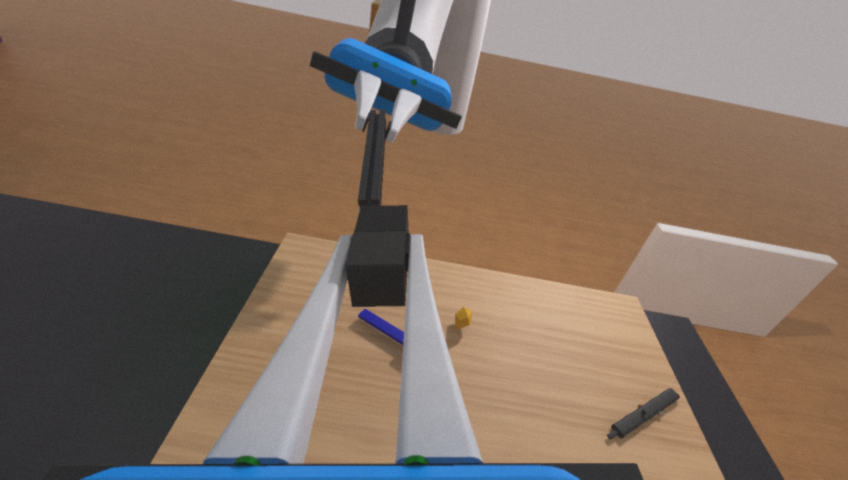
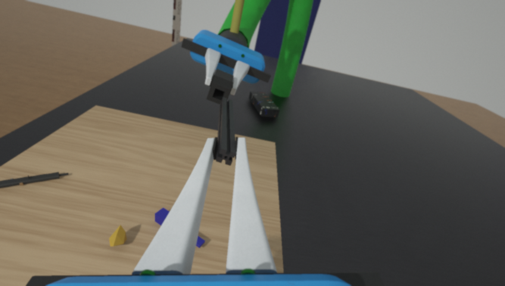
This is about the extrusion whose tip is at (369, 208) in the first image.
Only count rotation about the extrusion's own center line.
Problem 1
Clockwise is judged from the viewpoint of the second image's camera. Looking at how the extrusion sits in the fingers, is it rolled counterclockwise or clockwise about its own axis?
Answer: Clockwise
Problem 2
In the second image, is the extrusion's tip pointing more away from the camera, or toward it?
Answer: Away
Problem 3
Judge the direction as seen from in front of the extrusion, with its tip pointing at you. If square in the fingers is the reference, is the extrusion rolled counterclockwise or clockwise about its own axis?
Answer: Counterclockwise
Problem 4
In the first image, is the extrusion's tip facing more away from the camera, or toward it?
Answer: Toward
